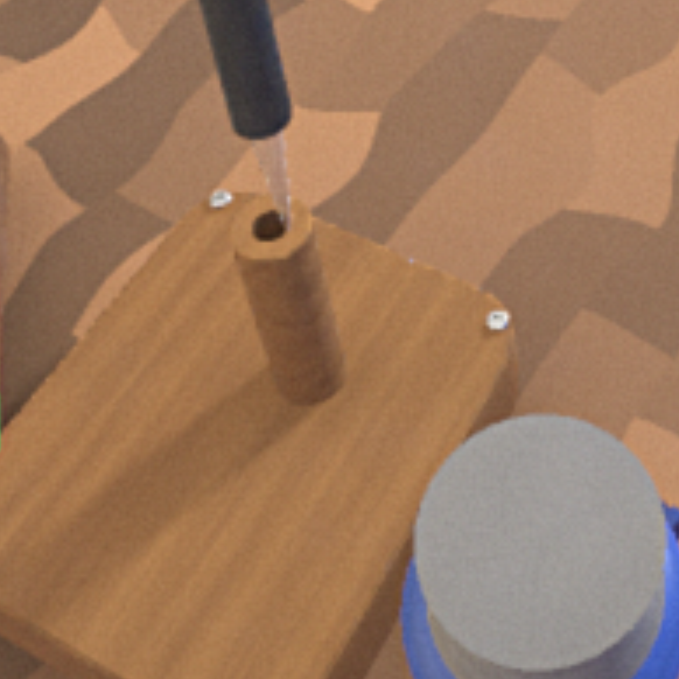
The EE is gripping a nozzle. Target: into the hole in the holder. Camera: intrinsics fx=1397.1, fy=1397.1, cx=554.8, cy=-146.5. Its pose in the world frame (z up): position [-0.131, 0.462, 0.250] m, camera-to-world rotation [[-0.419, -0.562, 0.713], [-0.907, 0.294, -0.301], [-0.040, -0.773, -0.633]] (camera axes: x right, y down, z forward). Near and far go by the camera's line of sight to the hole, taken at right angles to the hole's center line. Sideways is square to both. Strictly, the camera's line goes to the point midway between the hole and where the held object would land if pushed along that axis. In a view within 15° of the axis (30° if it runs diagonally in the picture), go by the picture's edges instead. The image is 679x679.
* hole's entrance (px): [270, 226]
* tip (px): [289, 228]
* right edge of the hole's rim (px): [288, 220]
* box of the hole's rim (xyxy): [251, 210, 288, 241]
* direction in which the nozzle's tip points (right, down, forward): [0.04, 0.80, 0.60]
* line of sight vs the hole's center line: 38°
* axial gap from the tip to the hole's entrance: 6 mm
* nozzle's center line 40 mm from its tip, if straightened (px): [244, 60]
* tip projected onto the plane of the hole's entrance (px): [294, 249]

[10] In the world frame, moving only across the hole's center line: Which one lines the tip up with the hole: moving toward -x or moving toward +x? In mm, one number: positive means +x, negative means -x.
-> 6

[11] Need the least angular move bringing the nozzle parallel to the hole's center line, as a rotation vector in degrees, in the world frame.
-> [-1, -2, 0]

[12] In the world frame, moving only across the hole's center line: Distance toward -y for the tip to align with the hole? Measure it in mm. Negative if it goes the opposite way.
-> -2

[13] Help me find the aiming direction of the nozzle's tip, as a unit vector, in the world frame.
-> [-0.04, 0.02, -1.00]

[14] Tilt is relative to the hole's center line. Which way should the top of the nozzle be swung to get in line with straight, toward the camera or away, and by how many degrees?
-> Toward the camera, 2°

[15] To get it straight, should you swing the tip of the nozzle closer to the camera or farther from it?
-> farther

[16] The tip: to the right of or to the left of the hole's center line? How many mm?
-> right, 3 mm

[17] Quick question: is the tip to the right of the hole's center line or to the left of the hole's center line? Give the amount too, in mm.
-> right, 3 mm

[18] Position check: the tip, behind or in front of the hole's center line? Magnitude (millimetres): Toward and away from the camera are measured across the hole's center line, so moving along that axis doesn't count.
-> in front, 6 mm

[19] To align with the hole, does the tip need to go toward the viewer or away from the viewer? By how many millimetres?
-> away, 6 mm
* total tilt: 3°
